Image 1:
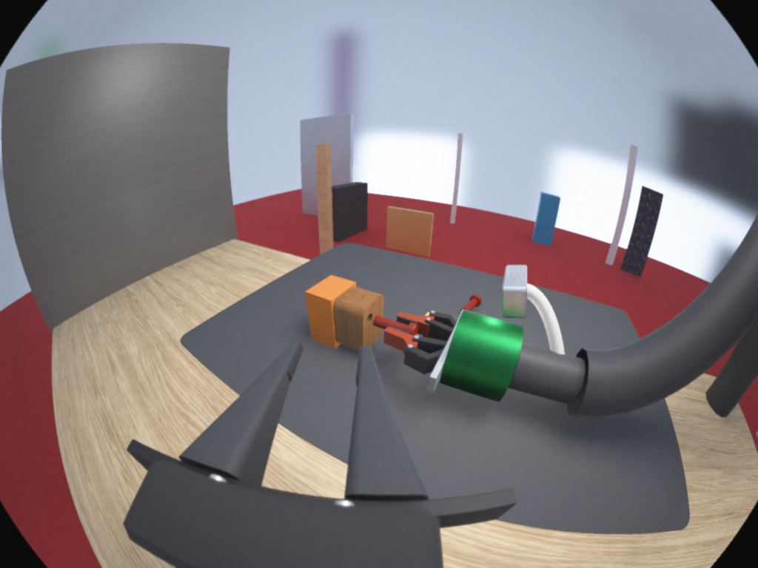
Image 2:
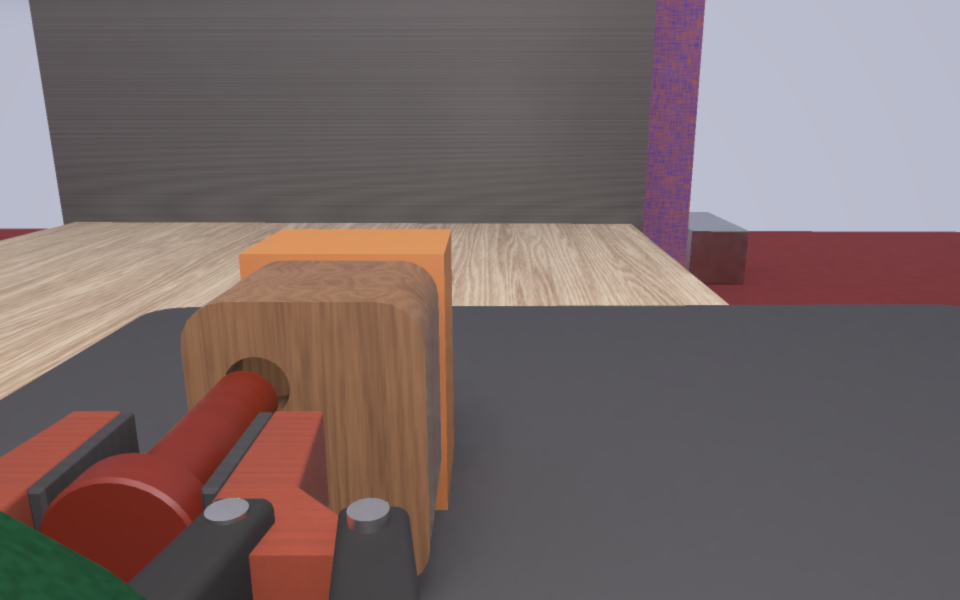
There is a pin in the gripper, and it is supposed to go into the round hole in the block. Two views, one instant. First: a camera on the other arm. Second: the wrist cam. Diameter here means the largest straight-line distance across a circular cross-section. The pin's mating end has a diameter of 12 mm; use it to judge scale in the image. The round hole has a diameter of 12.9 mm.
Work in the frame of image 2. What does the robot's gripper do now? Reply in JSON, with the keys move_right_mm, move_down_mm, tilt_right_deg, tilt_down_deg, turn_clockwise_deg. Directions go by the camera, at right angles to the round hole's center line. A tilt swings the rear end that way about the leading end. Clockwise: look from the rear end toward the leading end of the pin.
{"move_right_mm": -0.2, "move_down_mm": 0.3, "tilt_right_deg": 0, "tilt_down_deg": 0, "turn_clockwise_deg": 0}
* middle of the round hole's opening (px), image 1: (369, 318)
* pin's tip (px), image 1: (375, 320)
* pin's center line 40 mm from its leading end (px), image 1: (409, 331)
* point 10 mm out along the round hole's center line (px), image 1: (377, 321)
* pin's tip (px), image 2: (245, 401)
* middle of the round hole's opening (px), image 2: (256, 388)
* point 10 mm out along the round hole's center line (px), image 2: (239, 409)
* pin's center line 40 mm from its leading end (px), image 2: (141, 525)
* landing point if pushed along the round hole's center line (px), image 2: (257, 386)
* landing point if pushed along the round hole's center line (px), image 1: (369, 318)
